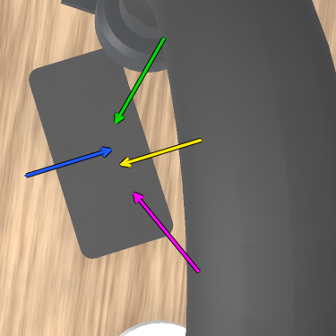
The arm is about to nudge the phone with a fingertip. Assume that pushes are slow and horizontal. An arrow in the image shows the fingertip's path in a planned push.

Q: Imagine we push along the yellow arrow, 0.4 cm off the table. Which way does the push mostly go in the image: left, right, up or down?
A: left

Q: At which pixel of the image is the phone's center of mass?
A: [99, 152]

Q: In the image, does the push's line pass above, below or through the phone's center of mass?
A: Below it

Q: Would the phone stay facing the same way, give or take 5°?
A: No.
